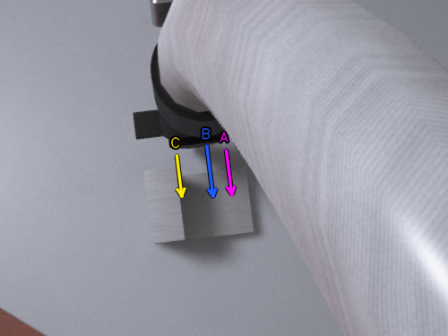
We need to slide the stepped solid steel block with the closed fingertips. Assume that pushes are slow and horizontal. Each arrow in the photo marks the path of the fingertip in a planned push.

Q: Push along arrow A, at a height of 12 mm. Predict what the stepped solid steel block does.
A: It slides, and turns clockwise by about 20° (seen from above).
